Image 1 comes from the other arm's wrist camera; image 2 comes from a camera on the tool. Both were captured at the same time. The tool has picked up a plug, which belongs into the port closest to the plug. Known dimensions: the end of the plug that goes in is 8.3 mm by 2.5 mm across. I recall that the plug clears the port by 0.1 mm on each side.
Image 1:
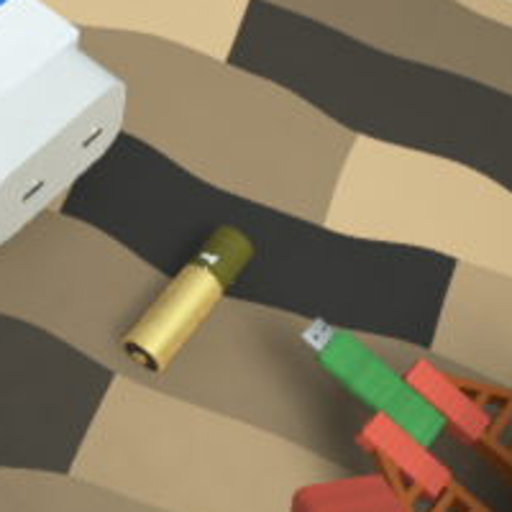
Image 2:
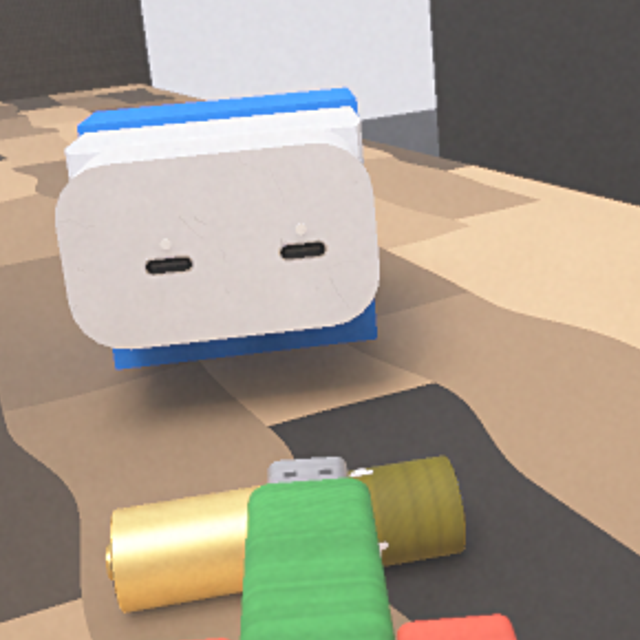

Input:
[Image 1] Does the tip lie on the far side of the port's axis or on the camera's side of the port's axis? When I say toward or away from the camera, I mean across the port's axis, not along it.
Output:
Camera's side
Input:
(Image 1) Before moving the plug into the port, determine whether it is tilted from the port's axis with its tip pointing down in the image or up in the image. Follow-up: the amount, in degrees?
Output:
2 degrees up
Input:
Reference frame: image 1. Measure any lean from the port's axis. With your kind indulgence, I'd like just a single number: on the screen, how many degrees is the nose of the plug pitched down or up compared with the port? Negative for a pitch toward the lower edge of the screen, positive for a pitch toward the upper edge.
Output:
+2°
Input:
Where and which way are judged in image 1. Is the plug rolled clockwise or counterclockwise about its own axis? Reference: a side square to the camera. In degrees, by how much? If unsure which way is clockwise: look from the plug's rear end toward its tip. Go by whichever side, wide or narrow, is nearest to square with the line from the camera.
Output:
Hard to tell from this view: somewhere between 64 degrees clockwise and 24 degrees clockwise. I'd look again from closer, or from another side.
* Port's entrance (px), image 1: (92, 138)
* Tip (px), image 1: (308, 327)
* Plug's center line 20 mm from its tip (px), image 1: (362, 373)
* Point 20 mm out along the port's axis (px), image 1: (142, 178)
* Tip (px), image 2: (307, 468)
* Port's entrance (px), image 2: (303, 250)
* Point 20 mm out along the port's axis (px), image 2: (307, 281)
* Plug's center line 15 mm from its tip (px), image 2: (312, 549)
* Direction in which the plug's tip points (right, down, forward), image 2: [-0.08, -0.26, 0.96]
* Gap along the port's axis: 8.46 cm
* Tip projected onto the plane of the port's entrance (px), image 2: (287, 256)
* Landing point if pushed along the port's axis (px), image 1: (85, 145)
